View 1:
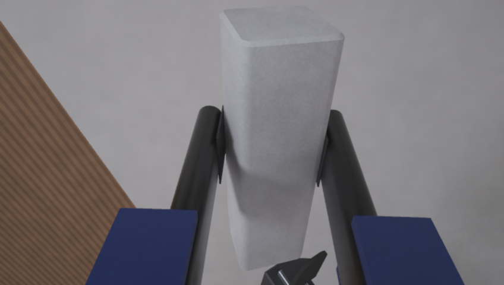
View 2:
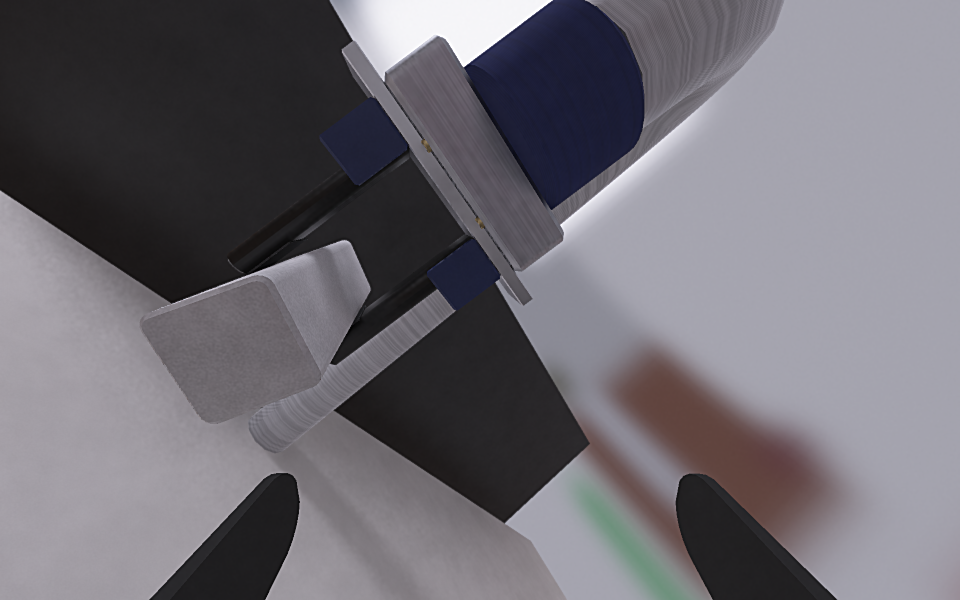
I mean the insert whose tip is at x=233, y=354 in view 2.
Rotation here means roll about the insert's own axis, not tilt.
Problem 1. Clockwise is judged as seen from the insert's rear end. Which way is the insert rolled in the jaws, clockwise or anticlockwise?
anticlockwise
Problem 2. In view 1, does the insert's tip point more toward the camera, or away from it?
away
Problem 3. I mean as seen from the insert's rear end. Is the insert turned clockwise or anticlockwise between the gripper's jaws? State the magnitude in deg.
anticlockwise, 17 degrees
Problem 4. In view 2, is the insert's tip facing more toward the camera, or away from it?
toward
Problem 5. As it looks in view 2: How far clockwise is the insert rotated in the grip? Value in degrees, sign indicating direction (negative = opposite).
17
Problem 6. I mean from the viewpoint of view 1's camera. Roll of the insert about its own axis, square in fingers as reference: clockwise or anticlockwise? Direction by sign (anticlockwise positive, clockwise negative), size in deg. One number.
17
